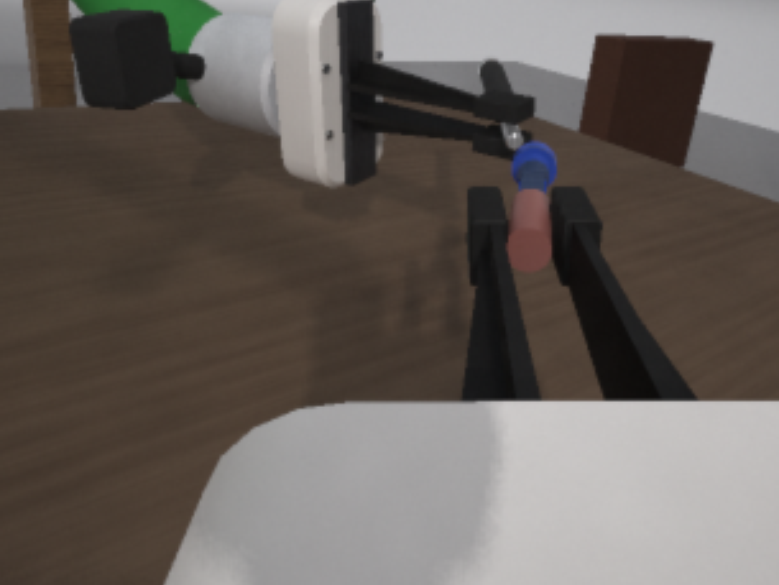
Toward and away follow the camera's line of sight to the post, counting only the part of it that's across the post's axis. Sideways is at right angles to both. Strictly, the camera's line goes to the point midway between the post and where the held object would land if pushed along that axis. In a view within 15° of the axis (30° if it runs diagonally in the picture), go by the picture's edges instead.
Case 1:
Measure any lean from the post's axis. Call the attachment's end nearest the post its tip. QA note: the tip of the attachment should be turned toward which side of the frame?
Left

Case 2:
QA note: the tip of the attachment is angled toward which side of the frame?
Right

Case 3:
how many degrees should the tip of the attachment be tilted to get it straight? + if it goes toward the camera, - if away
+9°

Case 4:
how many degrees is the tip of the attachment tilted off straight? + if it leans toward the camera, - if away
-9°

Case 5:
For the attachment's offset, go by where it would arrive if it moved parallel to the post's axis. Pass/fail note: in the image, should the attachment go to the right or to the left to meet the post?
To the left

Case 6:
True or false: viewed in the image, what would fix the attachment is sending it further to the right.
False

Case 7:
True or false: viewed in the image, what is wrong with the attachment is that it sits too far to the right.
True
